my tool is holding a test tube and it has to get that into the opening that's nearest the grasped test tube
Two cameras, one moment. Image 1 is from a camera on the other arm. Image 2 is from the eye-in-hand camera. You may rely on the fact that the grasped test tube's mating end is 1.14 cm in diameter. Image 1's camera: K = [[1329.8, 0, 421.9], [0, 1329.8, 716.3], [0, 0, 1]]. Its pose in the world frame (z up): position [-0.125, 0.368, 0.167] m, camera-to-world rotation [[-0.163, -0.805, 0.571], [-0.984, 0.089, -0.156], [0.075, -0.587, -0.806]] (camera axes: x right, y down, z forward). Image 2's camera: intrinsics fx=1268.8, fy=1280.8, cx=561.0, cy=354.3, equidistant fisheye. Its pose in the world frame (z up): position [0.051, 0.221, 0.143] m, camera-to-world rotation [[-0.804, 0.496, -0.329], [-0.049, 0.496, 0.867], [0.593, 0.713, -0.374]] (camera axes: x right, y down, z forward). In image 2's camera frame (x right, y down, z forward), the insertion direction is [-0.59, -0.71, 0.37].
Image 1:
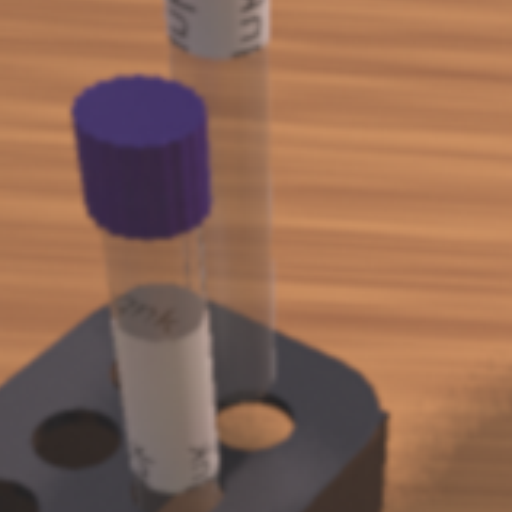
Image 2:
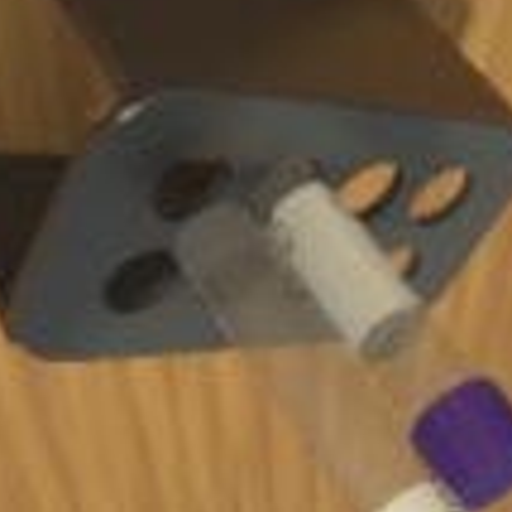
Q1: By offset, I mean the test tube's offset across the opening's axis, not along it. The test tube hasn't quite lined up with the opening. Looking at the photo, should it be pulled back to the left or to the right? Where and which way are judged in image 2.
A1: It should be pulled back to the right.
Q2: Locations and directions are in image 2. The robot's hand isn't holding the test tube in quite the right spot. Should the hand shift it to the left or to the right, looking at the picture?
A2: It should shift it to the right.
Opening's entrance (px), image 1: (250, 419)
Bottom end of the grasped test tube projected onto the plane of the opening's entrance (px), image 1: (236, 415)
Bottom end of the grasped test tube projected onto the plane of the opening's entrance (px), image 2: (189, 199)
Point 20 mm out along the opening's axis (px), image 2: (260, 288)
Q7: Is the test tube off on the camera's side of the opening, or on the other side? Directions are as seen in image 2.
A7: the other side
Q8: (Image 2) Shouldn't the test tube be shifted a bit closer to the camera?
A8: Yes
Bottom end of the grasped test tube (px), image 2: (210, 231)
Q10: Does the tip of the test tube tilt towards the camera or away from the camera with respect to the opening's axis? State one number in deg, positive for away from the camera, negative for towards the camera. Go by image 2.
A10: 0.0
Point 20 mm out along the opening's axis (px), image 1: (246, 304)
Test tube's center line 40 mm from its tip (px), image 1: (222, 112)
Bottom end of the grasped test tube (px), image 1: (235, 379)
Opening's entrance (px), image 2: (191, 187)
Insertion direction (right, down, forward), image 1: [-0.08, 0.59, 0.81]
